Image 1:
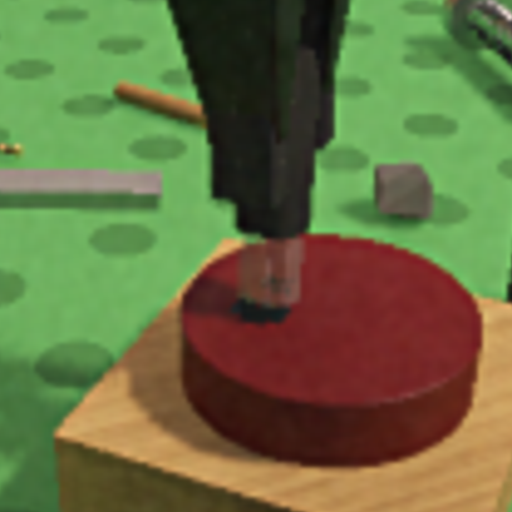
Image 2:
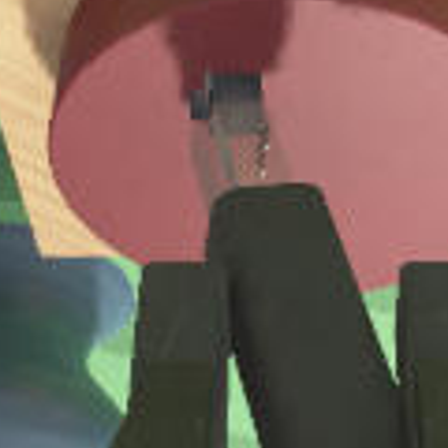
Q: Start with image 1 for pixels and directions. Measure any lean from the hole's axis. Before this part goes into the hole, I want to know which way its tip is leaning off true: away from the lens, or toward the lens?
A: Toward the lens
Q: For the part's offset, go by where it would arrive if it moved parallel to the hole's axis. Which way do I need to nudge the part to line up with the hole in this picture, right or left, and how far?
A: Left, 1.5 mm
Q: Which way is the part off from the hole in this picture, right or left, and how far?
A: Right, 1.5 mm
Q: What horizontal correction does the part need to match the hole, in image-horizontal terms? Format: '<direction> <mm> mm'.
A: left 1.5 mm
